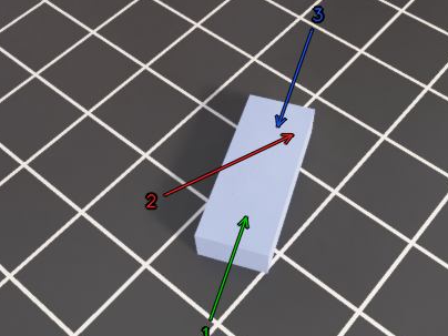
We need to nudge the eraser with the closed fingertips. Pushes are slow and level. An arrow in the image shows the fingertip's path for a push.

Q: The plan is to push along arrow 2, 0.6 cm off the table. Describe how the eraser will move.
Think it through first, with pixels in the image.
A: The push goes from [165, 195] to [292, 135].
In the image, it goes mostly right.
The center of mass is at [258, 179].
The push's line passes above the center of mass.
Pushing right, above the center of mass, turns it clockwise.
Answer: It slides, and turns clockwise by about 30° (seen from above).
